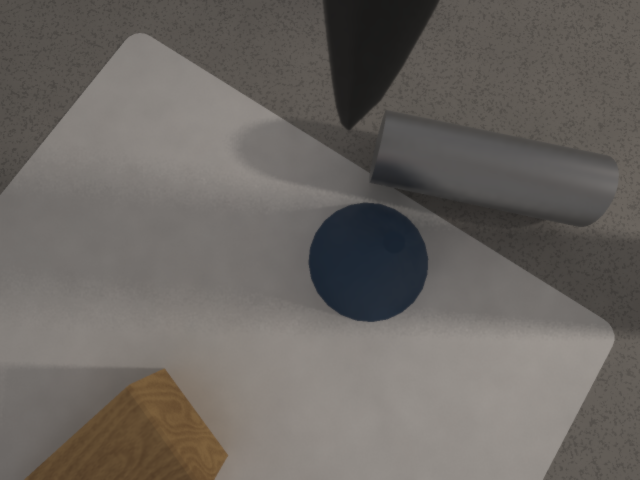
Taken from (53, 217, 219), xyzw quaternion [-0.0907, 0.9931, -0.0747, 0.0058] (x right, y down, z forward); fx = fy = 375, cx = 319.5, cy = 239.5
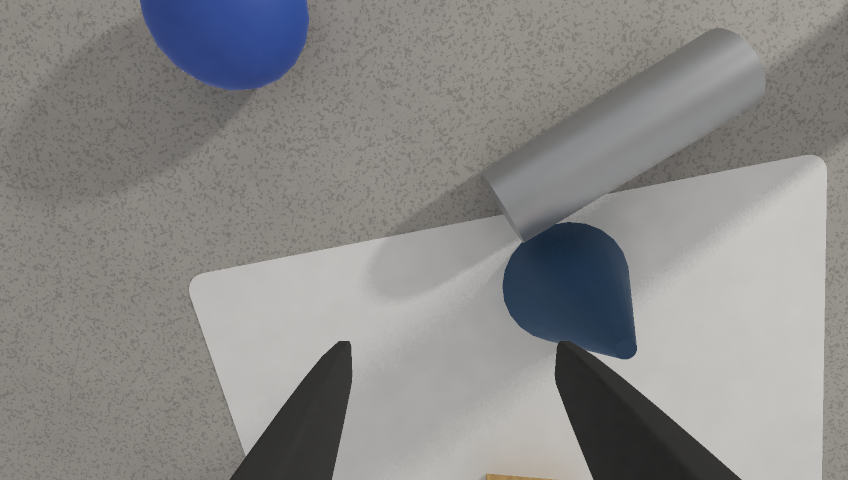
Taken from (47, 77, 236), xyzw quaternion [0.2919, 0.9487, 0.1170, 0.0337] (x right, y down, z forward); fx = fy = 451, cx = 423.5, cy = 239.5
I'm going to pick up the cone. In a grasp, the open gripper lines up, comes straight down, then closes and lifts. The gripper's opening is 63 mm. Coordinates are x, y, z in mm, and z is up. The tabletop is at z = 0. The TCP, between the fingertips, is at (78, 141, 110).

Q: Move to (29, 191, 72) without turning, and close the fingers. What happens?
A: It's held firmly, and lifts cleanly.

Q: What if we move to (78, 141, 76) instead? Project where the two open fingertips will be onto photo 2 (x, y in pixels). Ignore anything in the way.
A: (365, 316) and (530, 316)
